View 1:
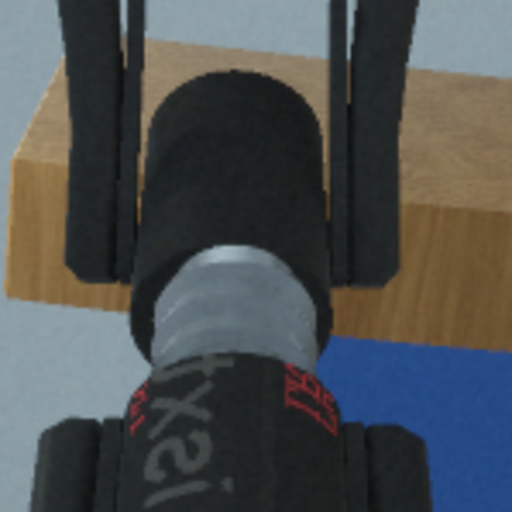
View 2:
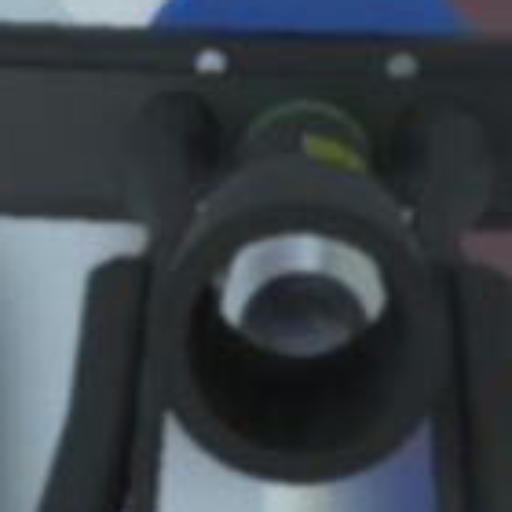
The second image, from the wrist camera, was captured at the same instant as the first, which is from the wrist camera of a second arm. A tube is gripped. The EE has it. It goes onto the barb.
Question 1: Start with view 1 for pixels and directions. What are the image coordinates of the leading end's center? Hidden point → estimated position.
[230, 324]
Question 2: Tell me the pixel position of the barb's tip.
[235, 292]
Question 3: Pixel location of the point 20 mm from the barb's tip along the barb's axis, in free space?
[238, 175]
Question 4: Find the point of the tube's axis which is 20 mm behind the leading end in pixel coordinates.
[233, 214]
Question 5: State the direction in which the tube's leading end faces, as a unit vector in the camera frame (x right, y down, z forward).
[0.00, 0.50, -0.87]
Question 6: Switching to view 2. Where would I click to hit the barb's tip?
[304, 333]
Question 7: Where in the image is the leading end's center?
[300, 268]
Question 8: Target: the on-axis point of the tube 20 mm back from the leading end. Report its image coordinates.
[299, 308]
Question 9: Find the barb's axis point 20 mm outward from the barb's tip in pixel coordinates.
[303, 391]
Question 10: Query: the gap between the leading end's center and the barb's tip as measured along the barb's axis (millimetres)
2.6
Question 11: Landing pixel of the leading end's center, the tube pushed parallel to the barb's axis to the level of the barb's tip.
[300, 262]
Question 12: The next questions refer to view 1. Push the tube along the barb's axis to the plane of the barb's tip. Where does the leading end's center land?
[230, 340]
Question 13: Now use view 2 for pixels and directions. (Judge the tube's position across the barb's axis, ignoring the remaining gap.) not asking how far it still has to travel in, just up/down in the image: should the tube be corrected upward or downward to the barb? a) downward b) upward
a
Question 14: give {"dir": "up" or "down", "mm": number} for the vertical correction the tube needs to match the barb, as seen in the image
{"dir": "down", "mm": 7.4}
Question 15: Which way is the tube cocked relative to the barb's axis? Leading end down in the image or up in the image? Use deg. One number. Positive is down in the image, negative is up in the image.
3
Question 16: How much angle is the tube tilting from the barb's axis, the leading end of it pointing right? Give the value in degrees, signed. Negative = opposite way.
0
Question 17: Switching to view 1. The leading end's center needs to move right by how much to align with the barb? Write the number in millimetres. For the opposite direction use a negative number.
0.5
